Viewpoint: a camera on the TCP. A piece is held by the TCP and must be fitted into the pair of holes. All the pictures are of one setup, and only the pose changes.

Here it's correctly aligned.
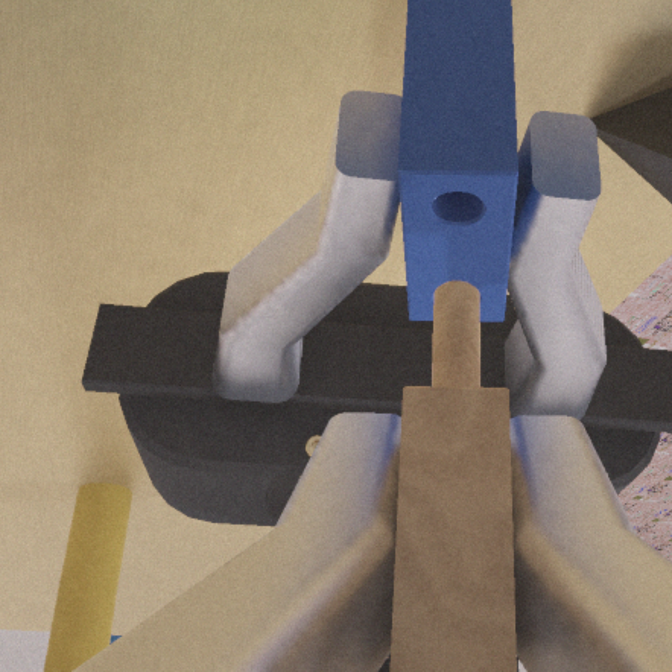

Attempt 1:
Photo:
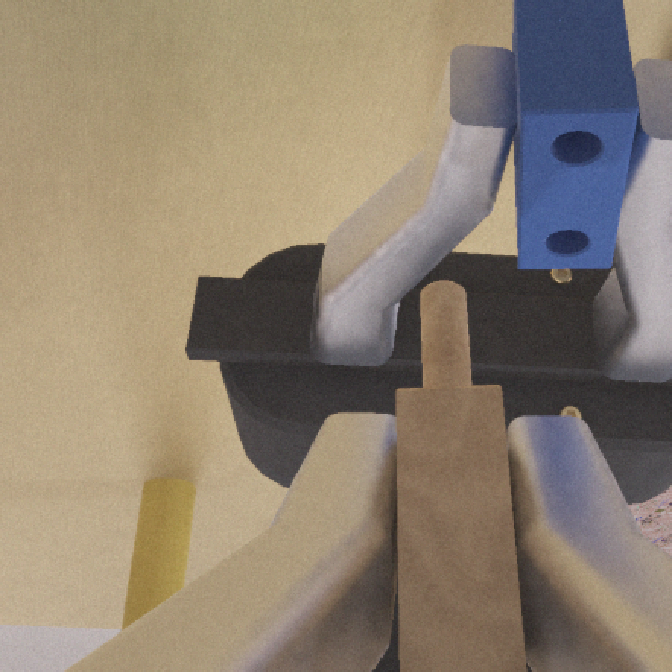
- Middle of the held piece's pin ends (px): [443, 334]
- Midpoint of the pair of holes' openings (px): [571, 200]
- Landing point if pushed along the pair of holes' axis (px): [445, 205]

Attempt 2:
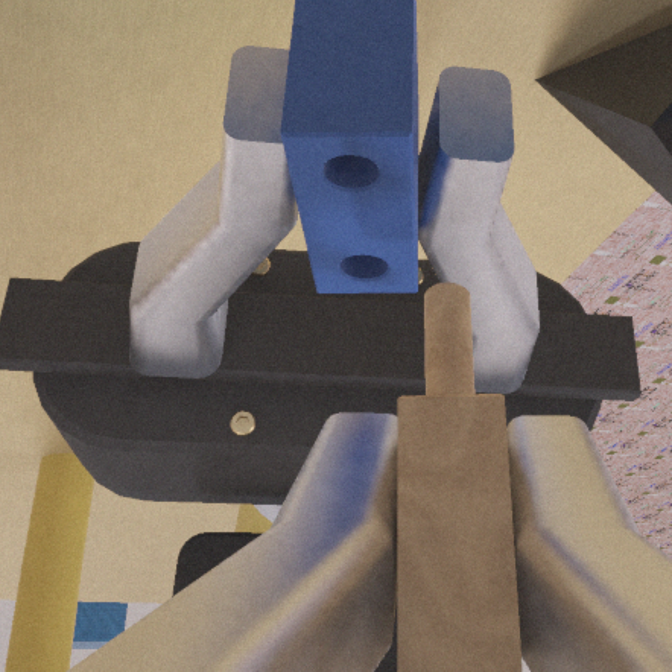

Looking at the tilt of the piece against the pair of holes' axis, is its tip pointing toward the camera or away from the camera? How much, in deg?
0 degrees
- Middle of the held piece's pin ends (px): [447, 331]
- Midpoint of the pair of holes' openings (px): [358, 225]
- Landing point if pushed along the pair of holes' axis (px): [446, 259]

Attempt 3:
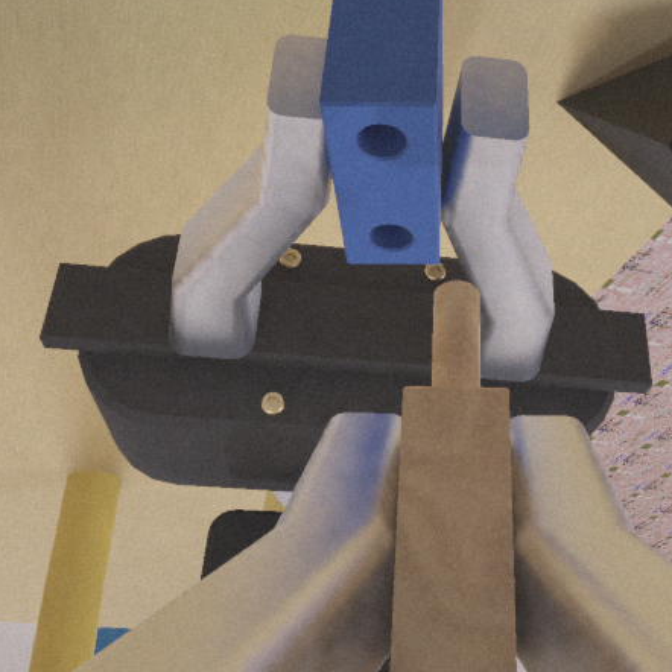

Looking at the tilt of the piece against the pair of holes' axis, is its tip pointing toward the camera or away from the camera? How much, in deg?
0 degrees
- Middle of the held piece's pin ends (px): [456, 334]
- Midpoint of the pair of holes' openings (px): [386, 194]
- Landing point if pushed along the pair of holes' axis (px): [457, 206]

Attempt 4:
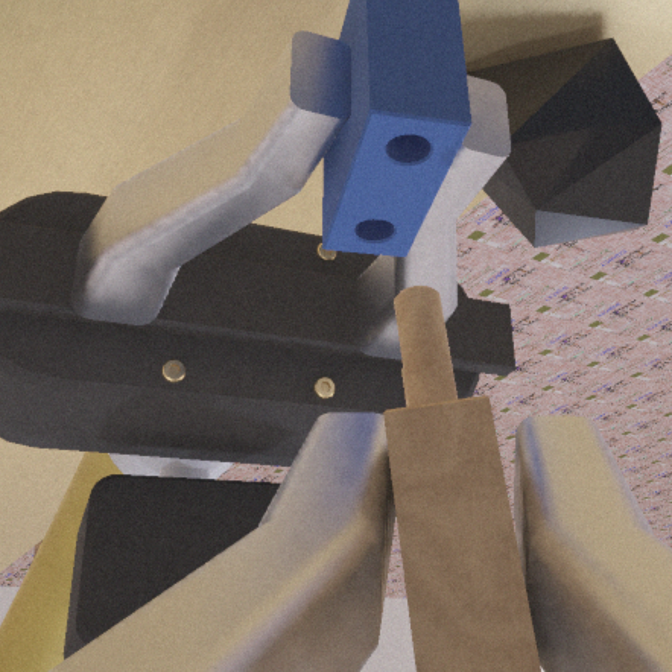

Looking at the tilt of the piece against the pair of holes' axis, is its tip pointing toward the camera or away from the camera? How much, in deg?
Toward, 3 degrees
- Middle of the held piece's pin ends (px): [418, 331]
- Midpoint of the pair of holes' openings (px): [390, 193]
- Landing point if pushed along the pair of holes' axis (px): [408, 154]

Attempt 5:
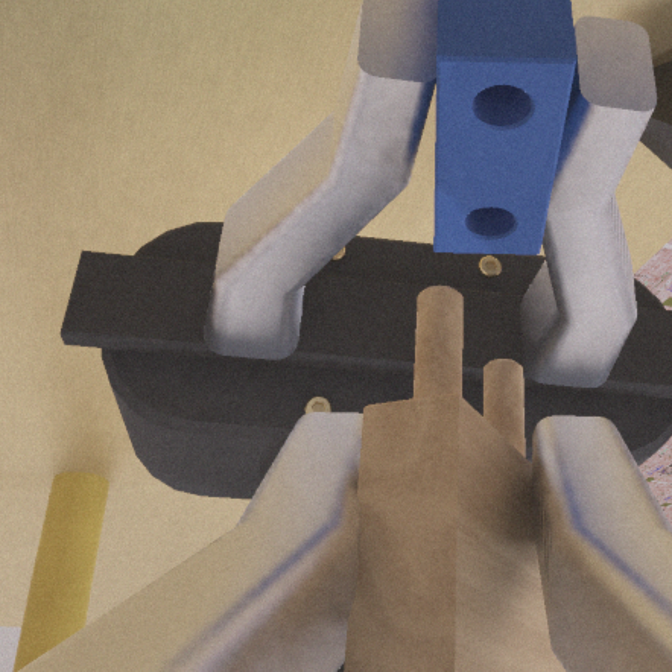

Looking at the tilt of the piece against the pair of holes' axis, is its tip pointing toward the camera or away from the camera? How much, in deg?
Toward, 3 degrees
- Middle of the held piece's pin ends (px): [474, 332]
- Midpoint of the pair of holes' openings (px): [495, 170]
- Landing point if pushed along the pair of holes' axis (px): [473, 252]
